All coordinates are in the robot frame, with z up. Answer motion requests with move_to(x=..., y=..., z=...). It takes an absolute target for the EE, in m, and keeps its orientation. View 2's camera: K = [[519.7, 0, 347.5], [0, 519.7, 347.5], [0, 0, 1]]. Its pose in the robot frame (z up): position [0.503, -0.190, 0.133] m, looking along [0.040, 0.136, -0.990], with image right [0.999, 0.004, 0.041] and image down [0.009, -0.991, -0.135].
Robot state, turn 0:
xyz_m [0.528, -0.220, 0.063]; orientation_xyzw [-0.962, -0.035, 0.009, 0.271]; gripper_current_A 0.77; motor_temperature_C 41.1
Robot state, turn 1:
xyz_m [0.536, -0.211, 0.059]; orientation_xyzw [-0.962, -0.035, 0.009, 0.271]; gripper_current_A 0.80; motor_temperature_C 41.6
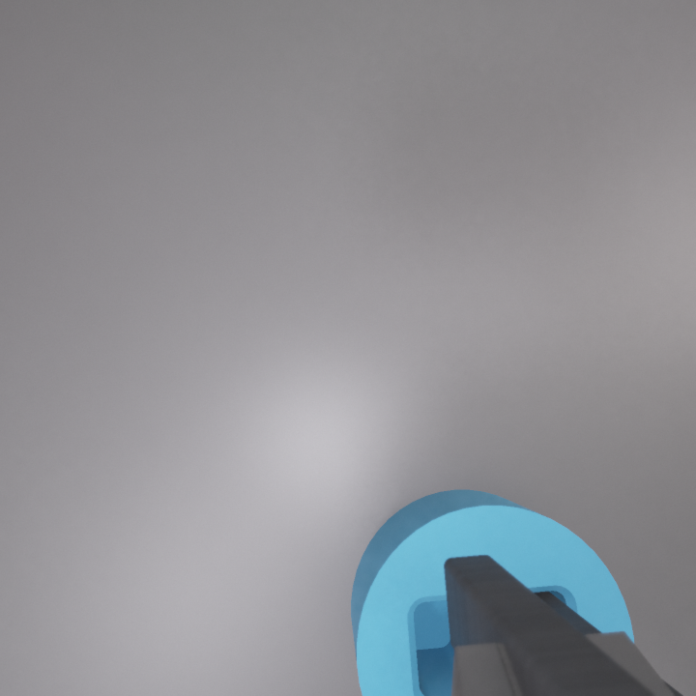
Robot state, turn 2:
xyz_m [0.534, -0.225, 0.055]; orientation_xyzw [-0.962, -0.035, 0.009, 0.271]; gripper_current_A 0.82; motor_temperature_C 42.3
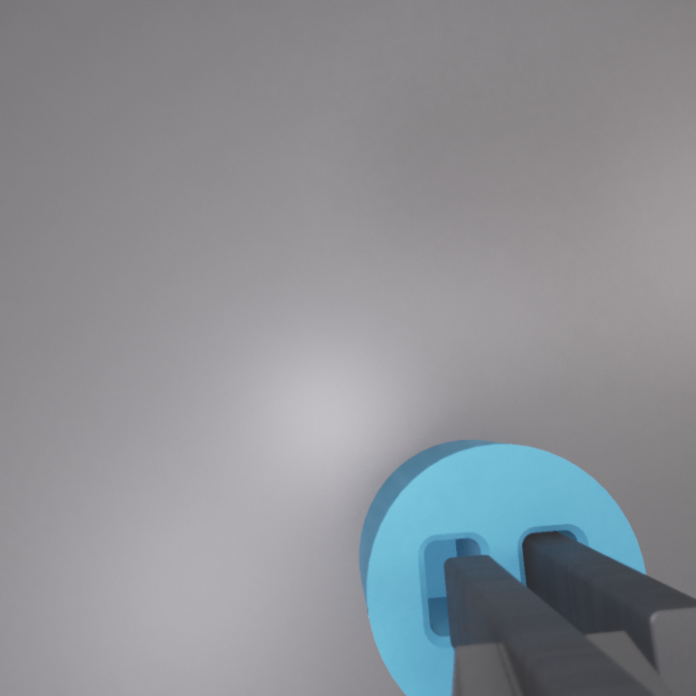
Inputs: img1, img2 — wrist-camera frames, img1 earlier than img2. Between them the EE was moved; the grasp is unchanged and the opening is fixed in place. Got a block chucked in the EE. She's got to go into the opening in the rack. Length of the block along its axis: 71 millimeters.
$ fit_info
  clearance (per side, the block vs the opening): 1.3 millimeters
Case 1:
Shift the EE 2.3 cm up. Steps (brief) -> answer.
Now at [0.534, -0.225, 0.055]
Move by [0.000, 0.000, 0.023]
x: 0.534 + 0.000 = 0.534
y: -0.225 + 0.000 = -0.225
z: 0.055 + 0.023 = 0.078
Answer: move_to(x=0.534, y=-0.225, z=0.078)

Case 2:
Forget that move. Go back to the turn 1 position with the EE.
move_to(x=0.536, y=-0.211, z=0.059)
